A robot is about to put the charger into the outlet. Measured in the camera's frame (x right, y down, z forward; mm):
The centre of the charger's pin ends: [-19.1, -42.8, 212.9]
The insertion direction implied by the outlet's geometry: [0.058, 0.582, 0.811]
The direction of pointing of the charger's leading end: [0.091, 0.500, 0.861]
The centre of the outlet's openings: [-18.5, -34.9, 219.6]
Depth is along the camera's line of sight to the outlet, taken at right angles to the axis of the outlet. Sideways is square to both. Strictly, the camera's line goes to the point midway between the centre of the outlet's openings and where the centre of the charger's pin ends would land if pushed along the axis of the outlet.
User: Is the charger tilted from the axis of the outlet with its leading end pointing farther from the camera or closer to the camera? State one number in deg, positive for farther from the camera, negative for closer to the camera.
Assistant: 5.1

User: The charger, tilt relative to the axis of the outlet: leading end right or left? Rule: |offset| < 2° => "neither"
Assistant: Right

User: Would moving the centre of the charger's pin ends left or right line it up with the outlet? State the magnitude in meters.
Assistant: 0.000 m

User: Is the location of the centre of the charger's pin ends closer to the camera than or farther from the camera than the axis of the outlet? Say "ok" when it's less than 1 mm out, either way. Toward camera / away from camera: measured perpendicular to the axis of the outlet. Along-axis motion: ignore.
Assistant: Farther
